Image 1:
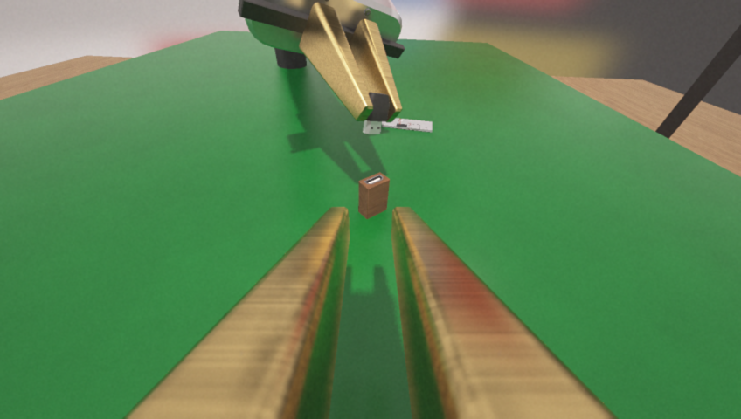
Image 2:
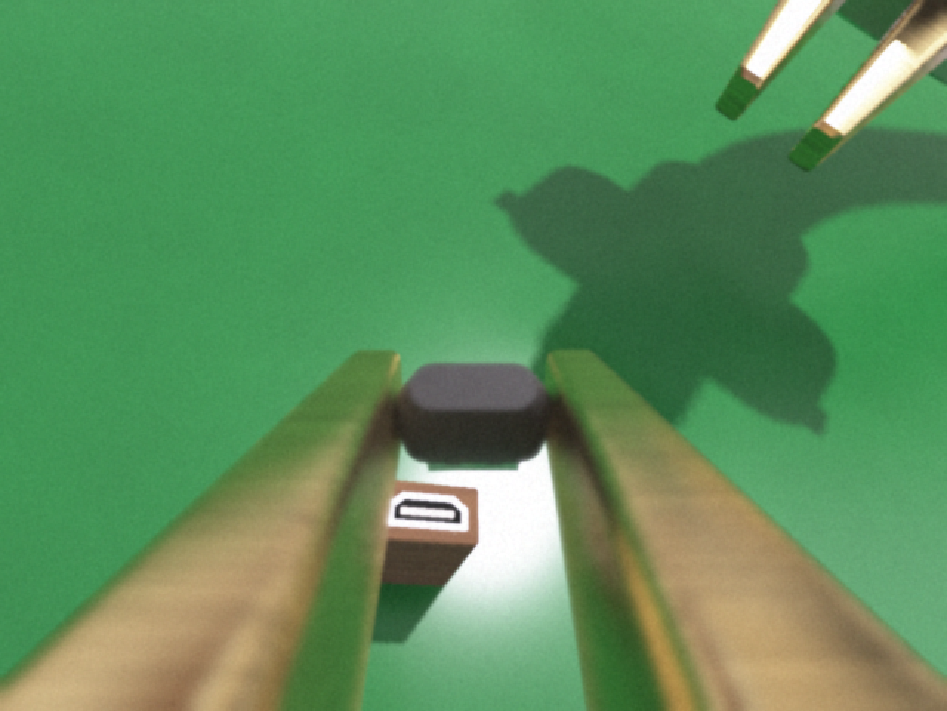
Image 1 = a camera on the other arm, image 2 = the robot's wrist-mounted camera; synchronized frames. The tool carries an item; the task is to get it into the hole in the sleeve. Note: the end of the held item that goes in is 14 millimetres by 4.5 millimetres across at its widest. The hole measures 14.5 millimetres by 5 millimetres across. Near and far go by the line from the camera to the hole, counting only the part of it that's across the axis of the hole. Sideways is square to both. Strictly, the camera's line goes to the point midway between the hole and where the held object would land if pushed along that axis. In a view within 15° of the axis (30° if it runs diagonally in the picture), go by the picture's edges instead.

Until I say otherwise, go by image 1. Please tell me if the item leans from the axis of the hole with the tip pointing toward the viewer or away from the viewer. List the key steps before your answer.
Tip at (372, 133)
20 mm back along its center line: (377, 103)
If it were straight, that would be at (373, 104)
The difference has a component of 2.6 px away from the viewer
At about 0.53 px/mm, that's 2.6 / 0.53 = 4.9 mm
Its rear end leans asin(4.9 / 20) = 14° that way, so its tip points toward the viewer
Answer: toward

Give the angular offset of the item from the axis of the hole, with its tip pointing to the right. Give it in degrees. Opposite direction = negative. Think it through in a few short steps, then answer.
Tip at (372, 133)
20 mm back along its center line: (377, 103)
If it were straight, that would be at (373, 104)
The difference has a component of 3.6 px to the right
At about 1.51 px/mm, that's 3.6 / 1.51 = 2.4 mm
Its rear end leans asin(2.4 / 20) = 7° that way, so its tip points to the left
Answer: -7

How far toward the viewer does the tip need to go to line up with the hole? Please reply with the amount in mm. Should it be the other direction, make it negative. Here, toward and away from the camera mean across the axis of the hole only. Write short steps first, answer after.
Image 1: tip at (372, 133), hole at (374, 180)
Image 2: tip at (473, 458), hole at (428, 511)
Let g be the gap along the axis, d the offset away from image 1's camera, and s the offset to the right in image 1
s ≈ -3.4 mm
In image 1 it looks 32.6 mm out along the axis: 0.82 g + 0.57 d + 0.01 s = 32.6
In image 2 it looks 10.3 mm out along the axis: 0.39 g - 0.89 d + 0.23 s = 10.3
Solving: g = 37.1 mm, d = 3.8 mm
Answer: +3.8

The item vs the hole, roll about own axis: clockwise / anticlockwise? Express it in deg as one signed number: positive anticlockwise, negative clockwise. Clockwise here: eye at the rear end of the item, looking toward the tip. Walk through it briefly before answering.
Across its tip, its midline runs from (364, 133) to (379, 133)
Matched to the hole, that would run from (364, 133) to (379, 133)
So it's rolled about 0°
Answer: 0
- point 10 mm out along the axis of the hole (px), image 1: (375, 169)
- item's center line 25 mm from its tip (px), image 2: (473, 389)
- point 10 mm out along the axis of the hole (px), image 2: (438, 492)
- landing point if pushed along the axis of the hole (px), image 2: (428, 535)
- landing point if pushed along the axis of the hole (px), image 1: (370, 177)

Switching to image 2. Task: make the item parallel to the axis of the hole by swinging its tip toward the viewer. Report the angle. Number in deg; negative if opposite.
+12

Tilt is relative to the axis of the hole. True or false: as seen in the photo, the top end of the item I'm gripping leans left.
True

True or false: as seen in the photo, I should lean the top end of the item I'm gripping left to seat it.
False
